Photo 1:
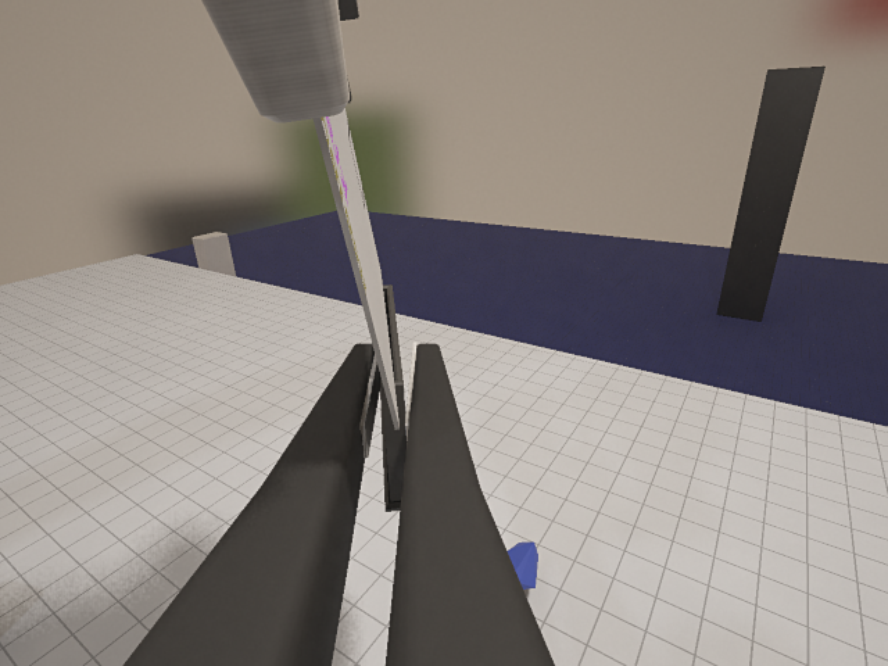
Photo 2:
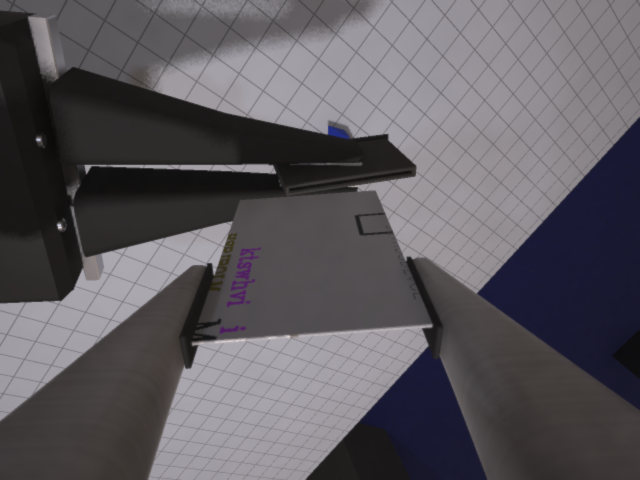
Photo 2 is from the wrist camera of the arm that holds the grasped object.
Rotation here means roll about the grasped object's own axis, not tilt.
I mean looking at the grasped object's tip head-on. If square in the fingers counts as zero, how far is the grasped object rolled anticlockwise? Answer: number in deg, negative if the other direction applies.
-2.7
